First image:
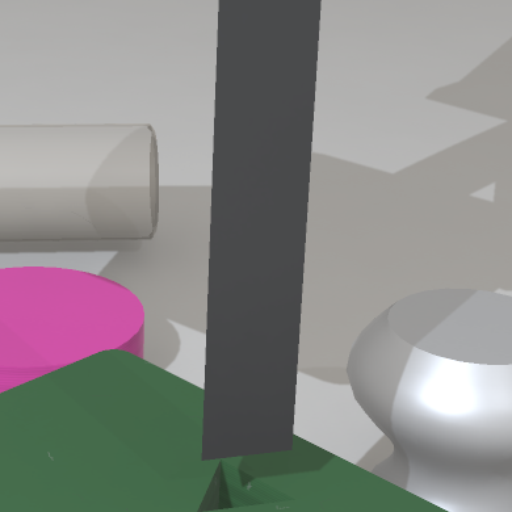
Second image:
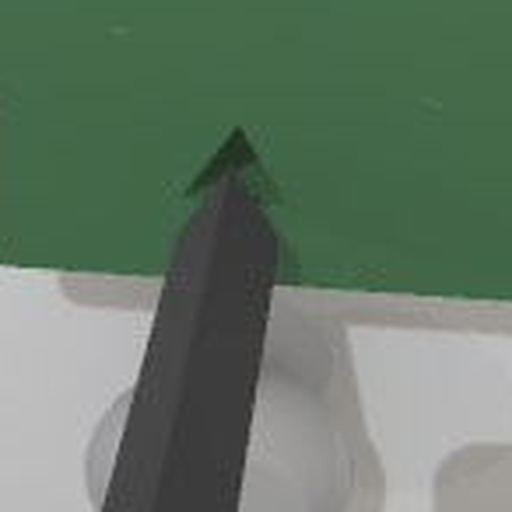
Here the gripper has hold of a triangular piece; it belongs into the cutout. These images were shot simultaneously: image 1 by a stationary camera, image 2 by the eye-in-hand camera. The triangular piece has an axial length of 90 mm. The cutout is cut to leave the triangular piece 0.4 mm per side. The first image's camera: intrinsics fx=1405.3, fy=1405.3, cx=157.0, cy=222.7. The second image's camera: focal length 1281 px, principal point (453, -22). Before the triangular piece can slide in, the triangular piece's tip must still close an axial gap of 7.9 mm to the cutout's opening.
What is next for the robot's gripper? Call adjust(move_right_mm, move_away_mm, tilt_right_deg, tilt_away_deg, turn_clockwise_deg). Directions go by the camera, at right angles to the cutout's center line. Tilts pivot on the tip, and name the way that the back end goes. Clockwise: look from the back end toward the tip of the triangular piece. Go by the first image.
adjust(0.1, -0.1, 0, 0, 0)
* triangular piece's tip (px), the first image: (238, 441)
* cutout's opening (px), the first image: (237, 489)
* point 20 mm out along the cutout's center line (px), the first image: (243, 365)
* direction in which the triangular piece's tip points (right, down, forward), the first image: [-0.02, 0.93, 0.38]
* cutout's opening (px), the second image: (236, 177)
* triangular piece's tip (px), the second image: (229, 213)
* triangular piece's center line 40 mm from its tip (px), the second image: (175, 460)
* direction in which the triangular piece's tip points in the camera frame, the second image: [-0.02, -0.45, 0.89]
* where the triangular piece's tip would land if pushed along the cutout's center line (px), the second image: (237, 177)
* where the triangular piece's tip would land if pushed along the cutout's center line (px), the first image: (236, 489)
